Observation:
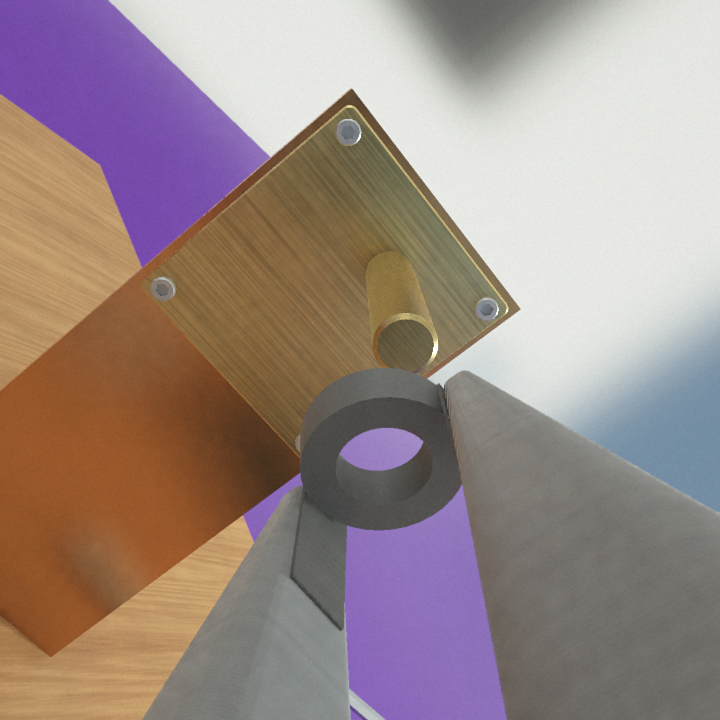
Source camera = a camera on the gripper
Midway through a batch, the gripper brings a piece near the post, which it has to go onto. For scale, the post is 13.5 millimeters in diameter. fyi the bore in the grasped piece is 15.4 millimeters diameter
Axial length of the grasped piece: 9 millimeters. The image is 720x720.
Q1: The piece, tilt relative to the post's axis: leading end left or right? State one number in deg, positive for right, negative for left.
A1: -1

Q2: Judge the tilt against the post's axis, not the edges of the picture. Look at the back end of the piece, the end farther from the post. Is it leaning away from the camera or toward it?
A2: Away

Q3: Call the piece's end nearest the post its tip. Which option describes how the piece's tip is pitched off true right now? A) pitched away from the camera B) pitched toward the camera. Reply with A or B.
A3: B

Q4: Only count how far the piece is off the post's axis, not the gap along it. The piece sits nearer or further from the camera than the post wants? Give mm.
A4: Further, 4.2 mm.

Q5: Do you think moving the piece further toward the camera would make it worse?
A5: No
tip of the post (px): [405, 346]
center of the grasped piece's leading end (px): [379, 434]
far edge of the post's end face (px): [409, 372]
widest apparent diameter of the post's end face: 57 px
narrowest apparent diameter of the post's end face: 53 px
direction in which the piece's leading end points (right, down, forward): [-0.06, -0.51, 0.86]
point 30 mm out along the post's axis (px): [418, 405]
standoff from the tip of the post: 30.0 mm
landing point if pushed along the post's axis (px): [373, 370]
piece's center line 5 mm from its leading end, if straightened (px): [380, 448]
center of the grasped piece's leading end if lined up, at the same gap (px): [418, 405]
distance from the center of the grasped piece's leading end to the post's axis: 8.3 mm
